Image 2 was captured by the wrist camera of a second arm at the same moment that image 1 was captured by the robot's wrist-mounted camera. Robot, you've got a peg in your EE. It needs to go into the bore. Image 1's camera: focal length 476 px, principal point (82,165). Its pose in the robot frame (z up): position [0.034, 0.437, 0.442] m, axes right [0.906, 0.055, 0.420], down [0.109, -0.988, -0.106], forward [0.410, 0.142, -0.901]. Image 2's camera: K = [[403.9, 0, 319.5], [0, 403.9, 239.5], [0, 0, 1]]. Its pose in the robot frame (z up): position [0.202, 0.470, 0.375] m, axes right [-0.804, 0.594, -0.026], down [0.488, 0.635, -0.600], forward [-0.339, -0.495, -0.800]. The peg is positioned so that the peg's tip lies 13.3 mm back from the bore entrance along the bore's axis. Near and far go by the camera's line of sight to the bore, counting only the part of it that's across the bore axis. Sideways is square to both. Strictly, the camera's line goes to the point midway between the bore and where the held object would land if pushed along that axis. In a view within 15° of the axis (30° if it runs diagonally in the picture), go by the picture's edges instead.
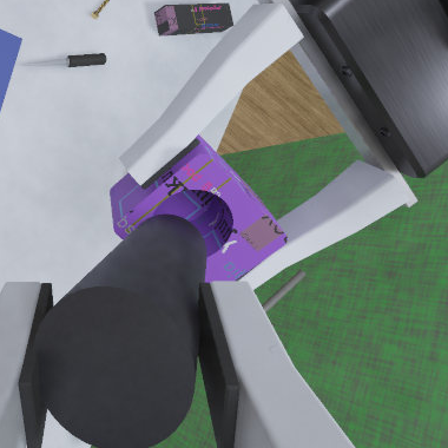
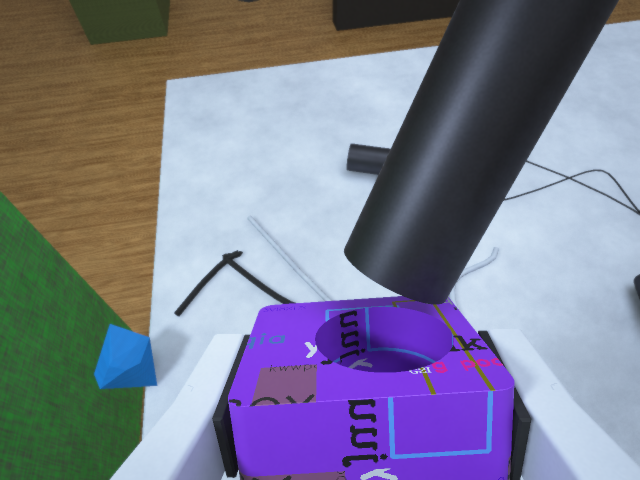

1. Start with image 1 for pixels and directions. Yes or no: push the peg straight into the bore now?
No. Tilt the peg's back end 7° right and 26° farther from the camera, pivoting on its tip. Move the peg 13 mm right. Then push it straight in.
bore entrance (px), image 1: (191,226)
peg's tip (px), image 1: (167,252)
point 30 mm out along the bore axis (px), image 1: (207,269)
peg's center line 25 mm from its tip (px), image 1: (160,266)
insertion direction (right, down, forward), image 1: [0.00, -0.41, 0.91]
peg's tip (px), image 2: (394,272)
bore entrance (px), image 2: (382,334)
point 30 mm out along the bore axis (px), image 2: (377,225)
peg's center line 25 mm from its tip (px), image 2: (435,193)
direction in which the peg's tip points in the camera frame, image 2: [-0.39, 0.87, 0.30]
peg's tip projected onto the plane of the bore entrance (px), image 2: (395,314)
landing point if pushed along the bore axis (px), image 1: (162,235)
